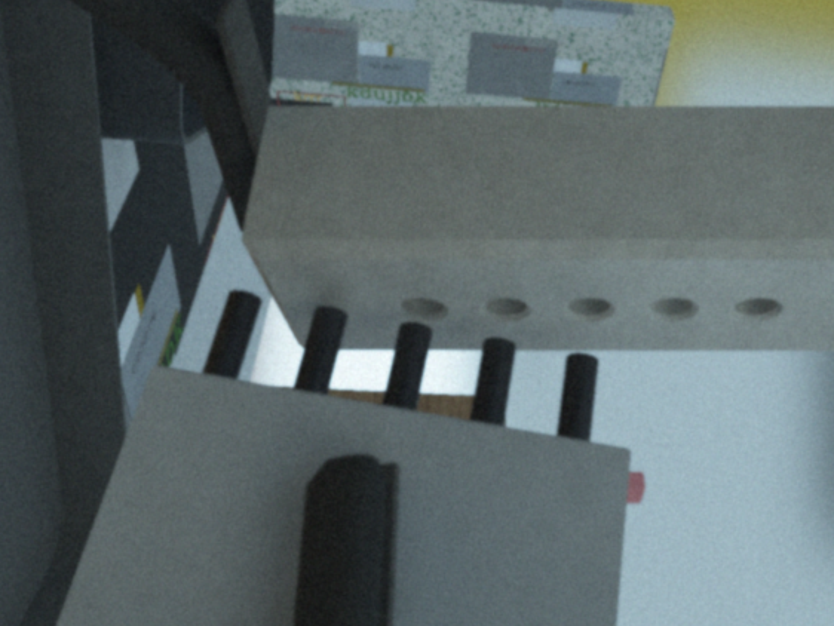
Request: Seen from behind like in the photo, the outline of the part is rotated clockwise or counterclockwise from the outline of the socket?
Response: clockwise
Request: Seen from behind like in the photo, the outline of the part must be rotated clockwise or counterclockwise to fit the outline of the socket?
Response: counterclockwise
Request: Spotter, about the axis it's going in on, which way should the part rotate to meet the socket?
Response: Counterclockwise
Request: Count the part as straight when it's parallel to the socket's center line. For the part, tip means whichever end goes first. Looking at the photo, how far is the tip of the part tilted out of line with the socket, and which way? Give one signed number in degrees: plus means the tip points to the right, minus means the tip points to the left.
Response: 7°
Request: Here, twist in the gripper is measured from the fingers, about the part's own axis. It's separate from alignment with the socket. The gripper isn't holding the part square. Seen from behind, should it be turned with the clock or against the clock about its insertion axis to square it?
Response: It should be turned against the clock.
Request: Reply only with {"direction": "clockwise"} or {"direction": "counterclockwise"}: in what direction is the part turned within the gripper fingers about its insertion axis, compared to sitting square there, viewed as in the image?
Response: {"direction": "clockwise"}
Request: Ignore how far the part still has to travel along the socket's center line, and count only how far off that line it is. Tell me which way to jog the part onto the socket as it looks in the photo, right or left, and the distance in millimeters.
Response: Right, 16.3 millimeters
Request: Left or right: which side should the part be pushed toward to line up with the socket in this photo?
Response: right
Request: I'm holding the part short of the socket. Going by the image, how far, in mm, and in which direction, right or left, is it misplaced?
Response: 16.3 mm, left
